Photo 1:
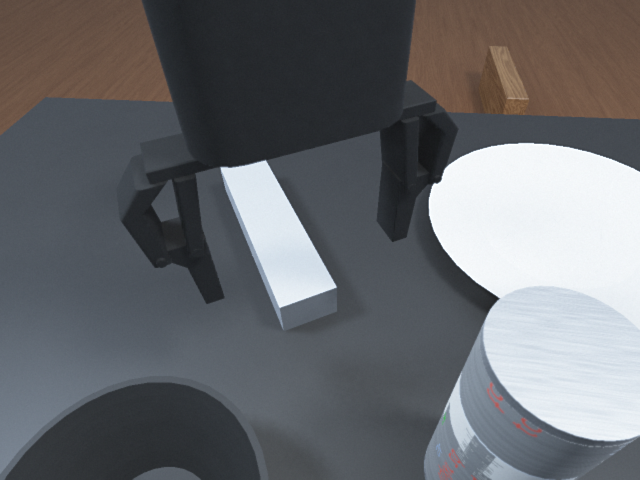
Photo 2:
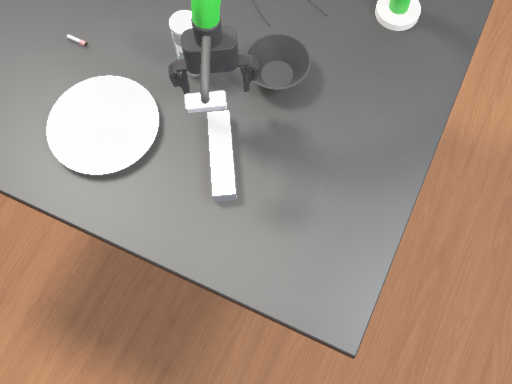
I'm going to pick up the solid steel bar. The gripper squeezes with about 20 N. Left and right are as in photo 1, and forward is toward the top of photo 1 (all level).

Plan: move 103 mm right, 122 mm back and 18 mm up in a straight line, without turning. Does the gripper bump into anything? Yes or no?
No
